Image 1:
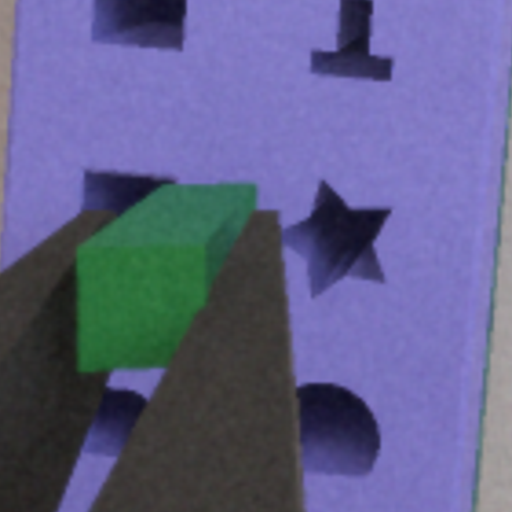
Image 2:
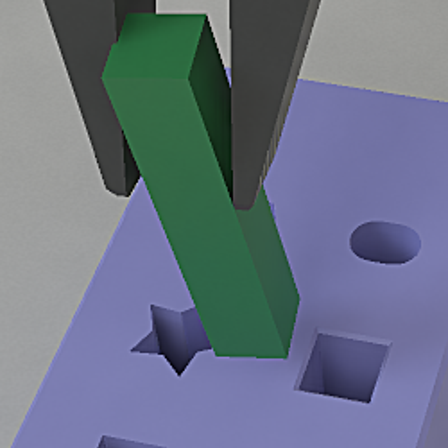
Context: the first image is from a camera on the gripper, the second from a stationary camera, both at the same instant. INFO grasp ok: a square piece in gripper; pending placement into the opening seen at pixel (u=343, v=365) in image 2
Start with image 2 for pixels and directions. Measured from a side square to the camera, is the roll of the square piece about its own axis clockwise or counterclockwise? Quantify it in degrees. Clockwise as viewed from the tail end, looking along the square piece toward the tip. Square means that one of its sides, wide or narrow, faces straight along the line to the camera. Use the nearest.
27 degrees clockwise

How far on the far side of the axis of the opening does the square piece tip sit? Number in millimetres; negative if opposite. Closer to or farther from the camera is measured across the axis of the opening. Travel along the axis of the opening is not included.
+2.8

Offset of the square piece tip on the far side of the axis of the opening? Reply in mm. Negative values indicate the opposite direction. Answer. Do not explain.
+2.8

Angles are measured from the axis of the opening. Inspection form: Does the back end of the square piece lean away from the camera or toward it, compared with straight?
The back end leans 2° toward the camera.

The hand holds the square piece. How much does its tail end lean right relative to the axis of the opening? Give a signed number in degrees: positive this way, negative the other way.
-7

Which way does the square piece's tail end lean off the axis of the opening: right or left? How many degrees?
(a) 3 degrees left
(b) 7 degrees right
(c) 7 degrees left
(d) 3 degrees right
c

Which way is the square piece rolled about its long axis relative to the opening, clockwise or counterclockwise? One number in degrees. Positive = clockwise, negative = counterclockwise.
-6

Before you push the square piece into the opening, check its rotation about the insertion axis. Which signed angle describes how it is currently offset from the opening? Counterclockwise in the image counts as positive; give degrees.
+6°
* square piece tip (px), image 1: (212, 229)
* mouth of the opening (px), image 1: (124, 221)
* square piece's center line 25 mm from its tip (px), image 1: (187, 257)
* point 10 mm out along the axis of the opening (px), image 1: (102, 237)
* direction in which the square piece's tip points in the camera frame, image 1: [-0.14, -0.03, 0.99]
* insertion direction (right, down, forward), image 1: [-0.03, -0.11, 0.99]
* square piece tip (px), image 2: (258, 327)
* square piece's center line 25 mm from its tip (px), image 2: (219, 220)
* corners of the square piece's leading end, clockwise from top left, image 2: (230, 296), (300, 298), (287, 358), (215, 356)
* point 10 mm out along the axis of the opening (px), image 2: (339, 322)
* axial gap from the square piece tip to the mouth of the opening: 7.6 mm
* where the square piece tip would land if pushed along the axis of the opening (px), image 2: (262, 359)
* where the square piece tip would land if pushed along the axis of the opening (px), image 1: (225, 217)
